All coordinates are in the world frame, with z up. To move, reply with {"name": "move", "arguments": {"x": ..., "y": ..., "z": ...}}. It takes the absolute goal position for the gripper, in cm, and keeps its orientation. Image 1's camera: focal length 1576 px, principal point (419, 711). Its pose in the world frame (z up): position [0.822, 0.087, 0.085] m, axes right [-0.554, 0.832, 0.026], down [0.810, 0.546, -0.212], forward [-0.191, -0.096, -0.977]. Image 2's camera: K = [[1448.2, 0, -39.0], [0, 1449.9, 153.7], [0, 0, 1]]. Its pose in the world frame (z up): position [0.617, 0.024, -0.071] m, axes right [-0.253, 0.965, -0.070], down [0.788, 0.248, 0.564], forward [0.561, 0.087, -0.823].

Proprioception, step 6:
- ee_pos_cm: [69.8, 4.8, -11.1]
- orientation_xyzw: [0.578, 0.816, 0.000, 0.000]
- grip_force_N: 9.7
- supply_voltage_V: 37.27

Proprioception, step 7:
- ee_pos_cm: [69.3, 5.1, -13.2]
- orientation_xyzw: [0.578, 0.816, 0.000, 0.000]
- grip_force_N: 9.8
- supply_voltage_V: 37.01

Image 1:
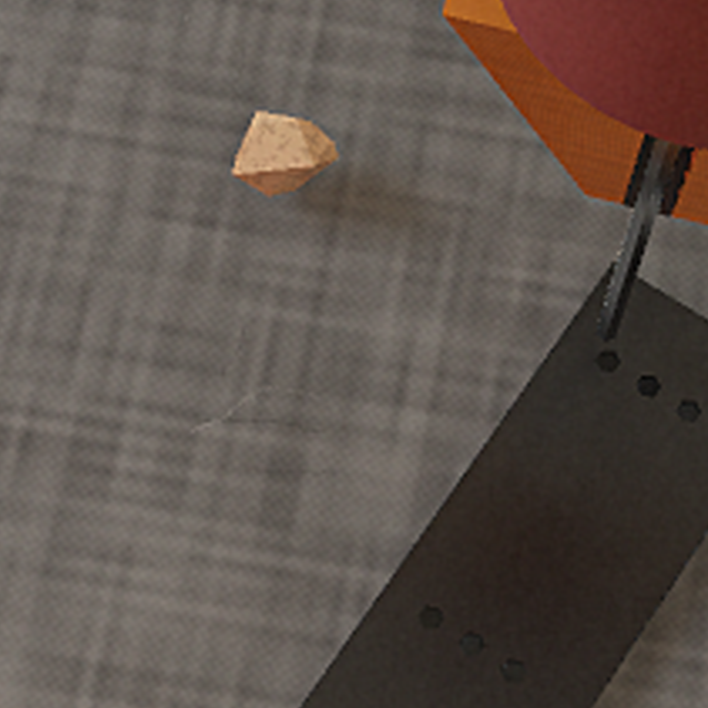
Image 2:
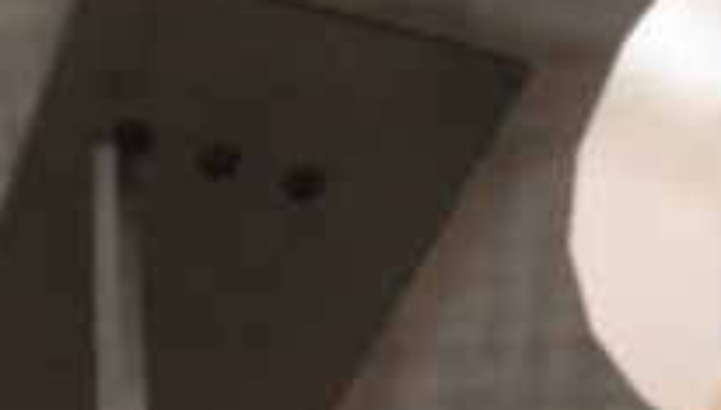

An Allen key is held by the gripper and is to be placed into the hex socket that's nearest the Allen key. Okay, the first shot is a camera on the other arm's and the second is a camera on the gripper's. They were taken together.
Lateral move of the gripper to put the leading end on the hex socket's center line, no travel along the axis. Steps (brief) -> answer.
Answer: Now at [69.3, 5.1, -13.2]
Move by [0.2, 0.3, 0.0]
x: 69.3 + 0.2 = 69.5
y: 5.1 + 0.3 = 5.4
z: -13.2 + 0.0 = -13.2
So: {"name": "move", "arguments": {"x": 69.5, "y": 5.4, "z": -13.2}}
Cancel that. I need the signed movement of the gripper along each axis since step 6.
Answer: [-0.5, 0.3, -2.1]
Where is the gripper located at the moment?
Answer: [69.3, 5.1, -13.2]
